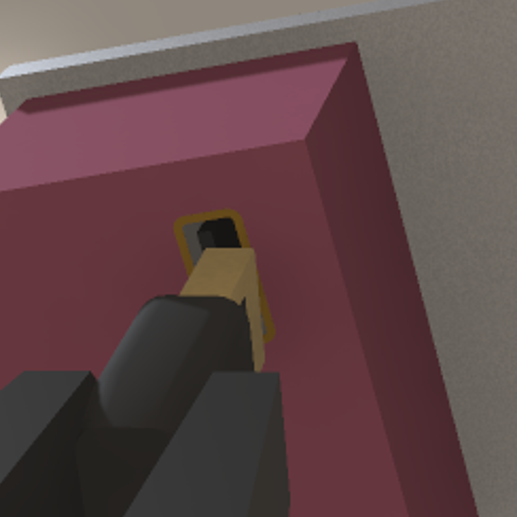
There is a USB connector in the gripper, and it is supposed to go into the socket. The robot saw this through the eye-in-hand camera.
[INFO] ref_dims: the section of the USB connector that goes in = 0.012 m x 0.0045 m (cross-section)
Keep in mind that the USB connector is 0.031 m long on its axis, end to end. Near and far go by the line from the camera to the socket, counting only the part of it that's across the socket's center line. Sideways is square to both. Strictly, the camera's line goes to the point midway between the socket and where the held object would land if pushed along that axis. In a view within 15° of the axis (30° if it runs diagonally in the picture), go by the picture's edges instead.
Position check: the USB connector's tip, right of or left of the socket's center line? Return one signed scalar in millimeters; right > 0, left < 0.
1.9
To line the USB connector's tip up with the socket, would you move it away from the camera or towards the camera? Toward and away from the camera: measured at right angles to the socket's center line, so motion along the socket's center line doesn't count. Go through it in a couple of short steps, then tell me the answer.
Leading end at (236, 304), socket at (225, 280)
Gap along the axis ≈ 1.3 mm
Pushed straight in, it lands at (239, 298)
Its miss has a component of 10.0 px away from the camera
Scale that way ≈ 9.55 px/mm
Offset = 10.0 / 9.55 = 1.0 mm
So: Towards
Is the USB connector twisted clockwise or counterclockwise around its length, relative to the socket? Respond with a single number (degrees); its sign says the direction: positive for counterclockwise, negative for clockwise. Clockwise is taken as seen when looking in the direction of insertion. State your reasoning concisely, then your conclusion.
Across its leading end, its midline runs from (211, 304) to (260, 305)
Matched to the socket, that would run from (212, 308) to (259, 300)
So it's rolled about 11° clockwise
So: -11
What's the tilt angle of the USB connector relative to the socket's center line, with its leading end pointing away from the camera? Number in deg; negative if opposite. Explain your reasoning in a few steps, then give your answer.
Leading end at (236, 304)
20 mm back along its center line: (176, 425)
If it were straight, that would be at (179, 417)
The difference has a component of 8.4 px away from the camera
At about 10.63 px/mm, that's 8.4 / 10.63 = 0.8 mm
Its back end leans asin(0.8 / 20) = 2° that way, so its leading end points towards the camera
So: -2
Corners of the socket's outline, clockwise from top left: (181, 224), (232, 216), (267, 334), (218, 342)
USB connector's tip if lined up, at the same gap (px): (221, 286)
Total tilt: 2°
